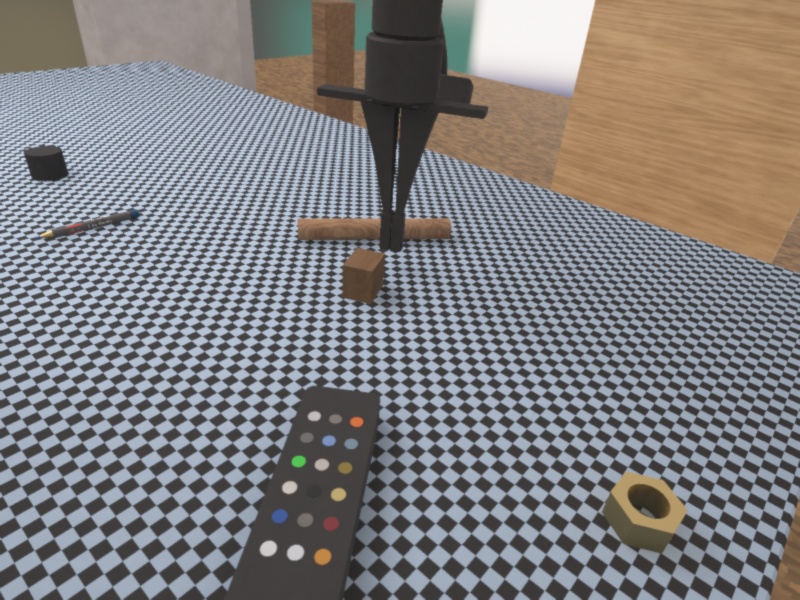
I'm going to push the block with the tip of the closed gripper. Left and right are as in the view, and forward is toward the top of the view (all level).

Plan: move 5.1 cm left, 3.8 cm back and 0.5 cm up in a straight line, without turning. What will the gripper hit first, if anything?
The block
